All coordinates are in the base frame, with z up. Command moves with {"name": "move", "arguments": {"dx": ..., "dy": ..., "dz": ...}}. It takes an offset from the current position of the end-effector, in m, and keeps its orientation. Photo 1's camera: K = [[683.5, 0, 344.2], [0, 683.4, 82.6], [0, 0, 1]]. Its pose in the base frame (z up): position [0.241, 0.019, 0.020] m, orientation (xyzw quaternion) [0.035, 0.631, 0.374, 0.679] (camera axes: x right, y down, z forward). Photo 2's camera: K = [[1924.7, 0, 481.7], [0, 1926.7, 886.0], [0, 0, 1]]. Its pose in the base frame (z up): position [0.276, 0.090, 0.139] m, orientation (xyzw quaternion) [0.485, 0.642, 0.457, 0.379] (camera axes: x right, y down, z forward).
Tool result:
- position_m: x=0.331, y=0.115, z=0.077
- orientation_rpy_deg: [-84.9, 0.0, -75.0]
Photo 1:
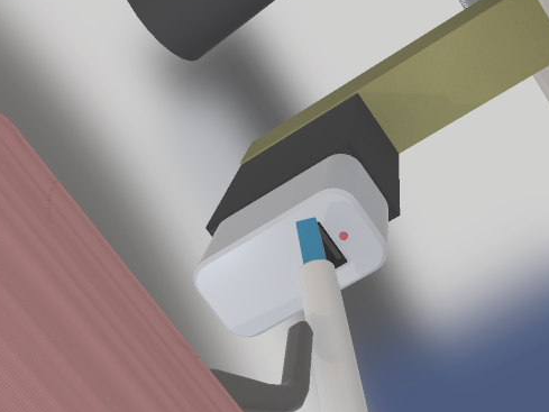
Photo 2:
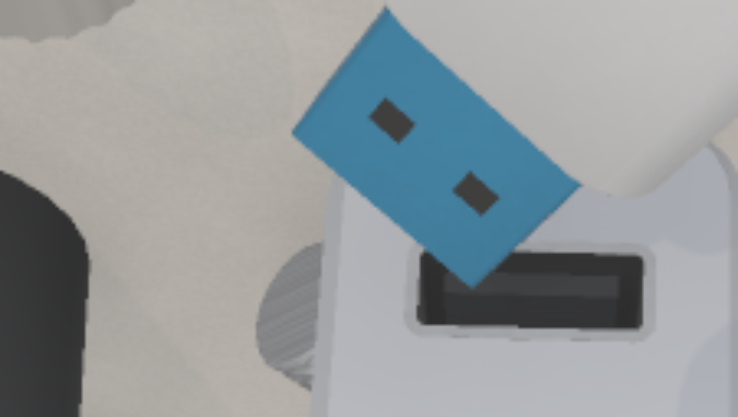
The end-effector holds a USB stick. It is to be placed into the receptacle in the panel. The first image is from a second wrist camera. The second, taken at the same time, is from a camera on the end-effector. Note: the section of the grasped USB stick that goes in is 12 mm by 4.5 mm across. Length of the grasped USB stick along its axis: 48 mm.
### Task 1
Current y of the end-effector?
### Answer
0.115
